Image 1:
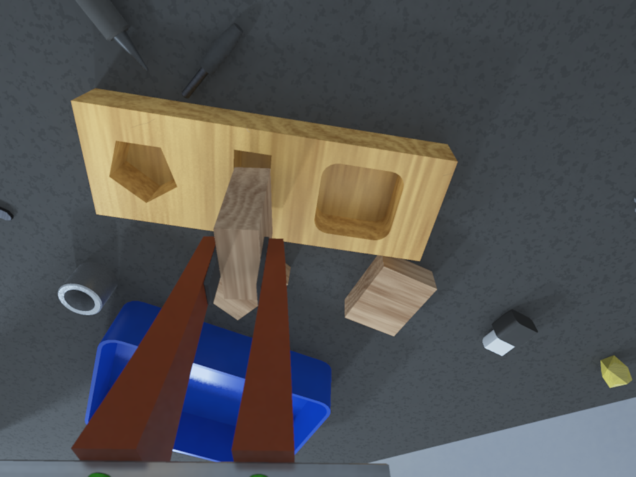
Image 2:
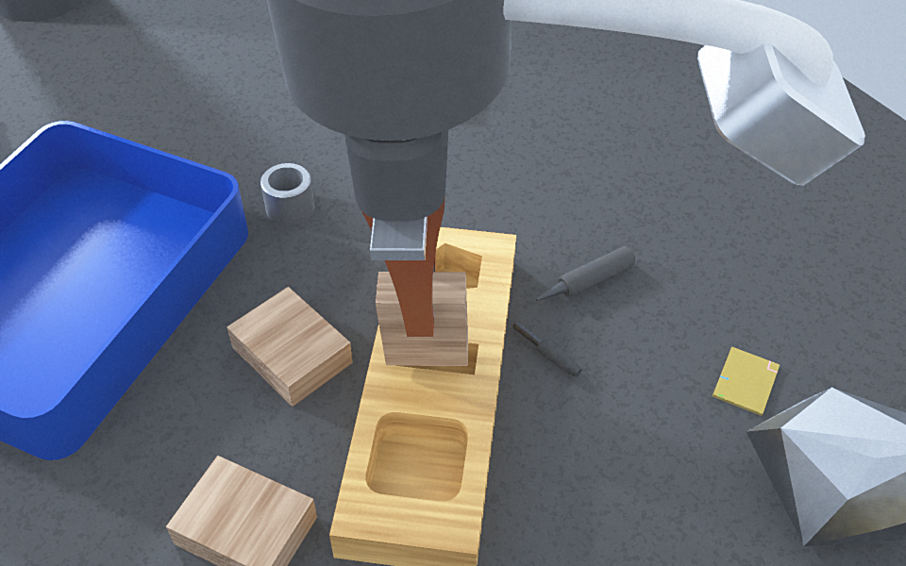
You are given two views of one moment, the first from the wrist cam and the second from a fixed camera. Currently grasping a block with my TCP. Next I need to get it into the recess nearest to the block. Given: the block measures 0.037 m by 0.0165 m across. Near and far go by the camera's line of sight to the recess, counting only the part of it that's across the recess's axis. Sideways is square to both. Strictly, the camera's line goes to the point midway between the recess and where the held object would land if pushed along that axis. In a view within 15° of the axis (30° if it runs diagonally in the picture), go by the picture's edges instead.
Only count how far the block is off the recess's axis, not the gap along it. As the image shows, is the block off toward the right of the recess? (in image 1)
Yes
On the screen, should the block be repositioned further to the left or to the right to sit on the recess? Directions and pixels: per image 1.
It should be repositioned further to the left.
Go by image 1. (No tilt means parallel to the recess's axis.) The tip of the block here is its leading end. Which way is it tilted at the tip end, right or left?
left
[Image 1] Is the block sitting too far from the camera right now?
Yes
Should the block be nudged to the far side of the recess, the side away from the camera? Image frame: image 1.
No
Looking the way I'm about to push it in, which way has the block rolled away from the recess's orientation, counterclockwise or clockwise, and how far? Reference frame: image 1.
Counterclockwise, 6°.
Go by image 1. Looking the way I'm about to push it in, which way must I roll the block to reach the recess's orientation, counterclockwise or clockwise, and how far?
Clockwise, 6°.
